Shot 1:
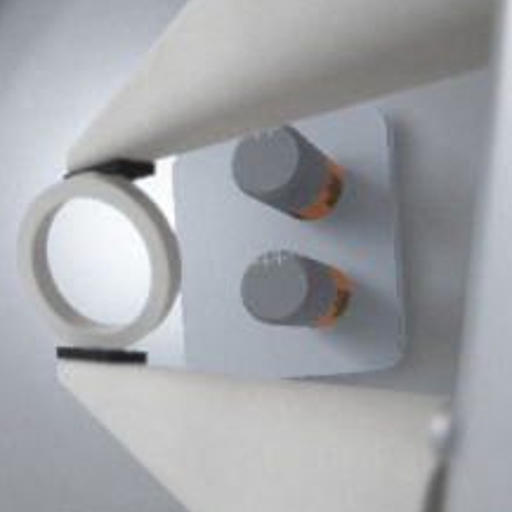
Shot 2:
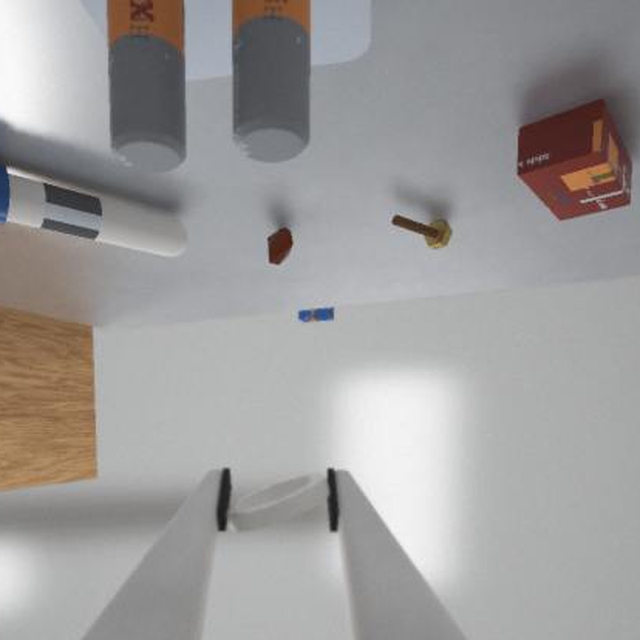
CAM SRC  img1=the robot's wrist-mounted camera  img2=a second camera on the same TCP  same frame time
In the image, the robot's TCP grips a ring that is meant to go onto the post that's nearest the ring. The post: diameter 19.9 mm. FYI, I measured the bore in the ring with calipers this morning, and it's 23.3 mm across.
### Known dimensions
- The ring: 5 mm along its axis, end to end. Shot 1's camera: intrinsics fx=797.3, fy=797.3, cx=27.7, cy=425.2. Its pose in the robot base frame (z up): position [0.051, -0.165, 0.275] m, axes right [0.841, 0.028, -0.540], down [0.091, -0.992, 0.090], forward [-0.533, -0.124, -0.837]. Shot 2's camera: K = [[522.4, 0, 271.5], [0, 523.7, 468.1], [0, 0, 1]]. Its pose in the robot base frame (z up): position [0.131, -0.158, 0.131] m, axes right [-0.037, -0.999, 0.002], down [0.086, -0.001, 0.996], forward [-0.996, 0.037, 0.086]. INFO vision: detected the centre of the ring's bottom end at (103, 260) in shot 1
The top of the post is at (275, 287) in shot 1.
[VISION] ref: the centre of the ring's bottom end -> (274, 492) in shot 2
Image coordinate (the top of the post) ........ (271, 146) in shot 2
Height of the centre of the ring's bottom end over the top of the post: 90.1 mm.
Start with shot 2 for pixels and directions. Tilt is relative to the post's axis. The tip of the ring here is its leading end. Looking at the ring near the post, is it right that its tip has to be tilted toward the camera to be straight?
No

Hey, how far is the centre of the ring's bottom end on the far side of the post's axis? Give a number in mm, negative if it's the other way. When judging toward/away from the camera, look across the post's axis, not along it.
4

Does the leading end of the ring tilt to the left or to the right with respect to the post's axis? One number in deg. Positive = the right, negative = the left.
-21

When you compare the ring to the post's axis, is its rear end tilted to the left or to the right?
right

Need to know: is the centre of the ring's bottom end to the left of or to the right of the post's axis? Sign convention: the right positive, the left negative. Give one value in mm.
0

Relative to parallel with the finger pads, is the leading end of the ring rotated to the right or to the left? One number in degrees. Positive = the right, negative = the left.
-20
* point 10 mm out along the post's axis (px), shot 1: (264, 285)
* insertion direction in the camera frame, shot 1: [0.54, -0.09, 0.84]
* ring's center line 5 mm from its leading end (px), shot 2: (280, 508)
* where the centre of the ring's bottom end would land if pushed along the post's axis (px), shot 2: (273, 155)
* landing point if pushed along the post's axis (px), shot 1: (258, 288)

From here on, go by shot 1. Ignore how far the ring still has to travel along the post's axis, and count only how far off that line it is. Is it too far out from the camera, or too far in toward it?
Too far out from the camera, 4 mm.
